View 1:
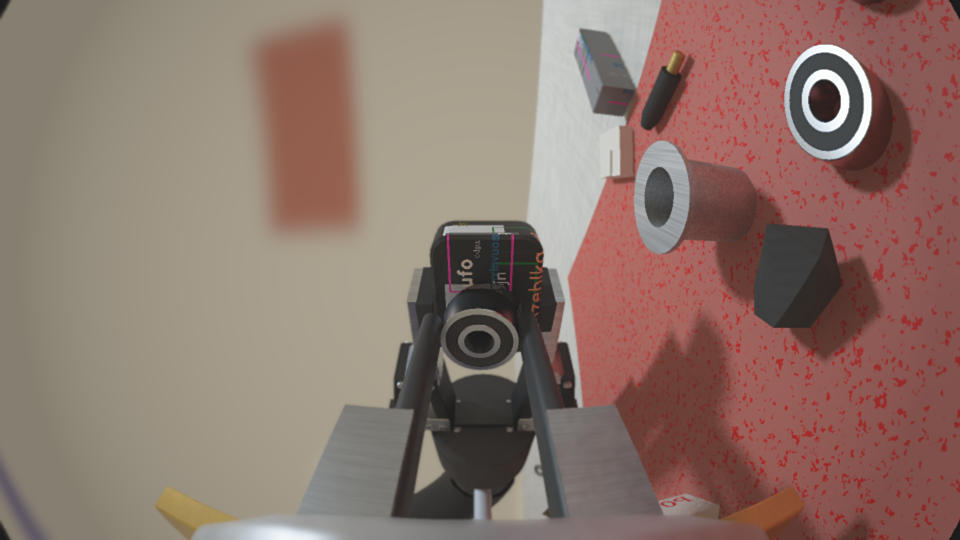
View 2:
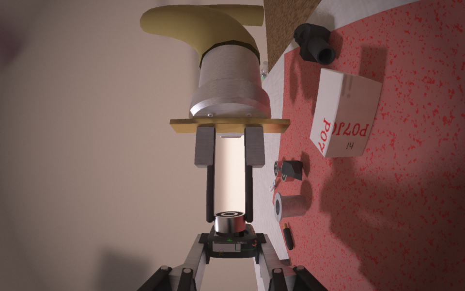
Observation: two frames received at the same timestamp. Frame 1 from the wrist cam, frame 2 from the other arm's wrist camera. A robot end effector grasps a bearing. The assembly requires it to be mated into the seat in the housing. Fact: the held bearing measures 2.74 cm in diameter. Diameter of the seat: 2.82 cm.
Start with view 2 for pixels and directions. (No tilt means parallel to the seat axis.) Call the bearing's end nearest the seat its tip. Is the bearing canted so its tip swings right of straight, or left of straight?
Right
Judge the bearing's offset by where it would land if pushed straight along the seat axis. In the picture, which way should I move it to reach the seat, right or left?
right
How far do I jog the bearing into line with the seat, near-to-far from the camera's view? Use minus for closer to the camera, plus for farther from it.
-1 mm
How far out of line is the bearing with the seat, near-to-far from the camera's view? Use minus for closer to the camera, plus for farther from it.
+1 mm
